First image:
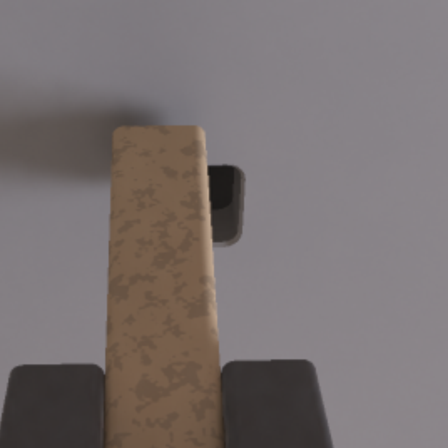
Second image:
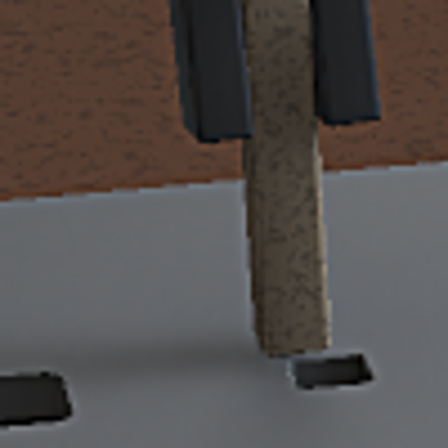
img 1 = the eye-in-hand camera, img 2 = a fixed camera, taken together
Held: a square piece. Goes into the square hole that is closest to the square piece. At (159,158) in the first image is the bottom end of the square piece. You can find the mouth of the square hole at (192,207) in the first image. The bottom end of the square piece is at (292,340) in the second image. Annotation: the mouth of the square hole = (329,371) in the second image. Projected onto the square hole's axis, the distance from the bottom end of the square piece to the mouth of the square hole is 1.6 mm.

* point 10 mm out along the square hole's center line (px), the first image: (200,272)
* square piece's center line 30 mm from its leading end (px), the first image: (163,410)
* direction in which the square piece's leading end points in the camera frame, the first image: [-0.02, -0.57, 0.82]
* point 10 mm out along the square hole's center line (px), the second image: (326,295)
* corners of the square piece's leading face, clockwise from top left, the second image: (257,331), (315,323), (327,349), (268,358)
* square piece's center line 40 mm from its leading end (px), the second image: (273,46)
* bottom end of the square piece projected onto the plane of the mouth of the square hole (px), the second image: (292,352)
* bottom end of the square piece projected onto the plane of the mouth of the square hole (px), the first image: (158,148)
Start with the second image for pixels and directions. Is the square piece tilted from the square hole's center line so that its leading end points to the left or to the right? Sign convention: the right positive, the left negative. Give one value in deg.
1.4
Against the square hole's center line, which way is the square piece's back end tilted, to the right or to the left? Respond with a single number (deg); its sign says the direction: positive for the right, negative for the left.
-1.4
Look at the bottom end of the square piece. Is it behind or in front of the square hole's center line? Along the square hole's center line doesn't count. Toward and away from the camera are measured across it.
behind
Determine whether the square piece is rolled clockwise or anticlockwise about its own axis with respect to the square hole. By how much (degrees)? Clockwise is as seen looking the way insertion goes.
anticlockwise, 1.6°
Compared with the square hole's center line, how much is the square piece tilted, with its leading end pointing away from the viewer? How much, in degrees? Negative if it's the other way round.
5.0
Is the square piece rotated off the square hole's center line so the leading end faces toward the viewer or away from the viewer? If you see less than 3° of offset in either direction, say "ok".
away
